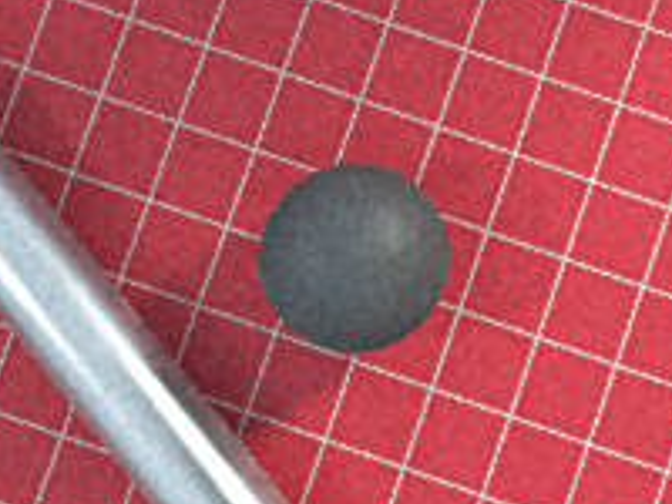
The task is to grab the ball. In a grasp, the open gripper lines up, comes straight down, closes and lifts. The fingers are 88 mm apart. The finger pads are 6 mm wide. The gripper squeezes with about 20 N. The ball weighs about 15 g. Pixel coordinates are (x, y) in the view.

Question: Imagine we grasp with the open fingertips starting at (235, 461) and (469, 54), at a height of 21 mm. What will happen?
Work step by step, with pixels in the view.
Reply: Way in: clear.
The fingers overlap it by 15 mm from their tips.
Width at the pads: 34 mm
Once gripped, the pads press on it about 10° from head-on.
Weight: about 15 g
Center of mass: (355, 257), 1 mm horizontally from the middle of where it's gripped
The pads can hold that.
Answer: It's held firmly, and lifts cleanly.
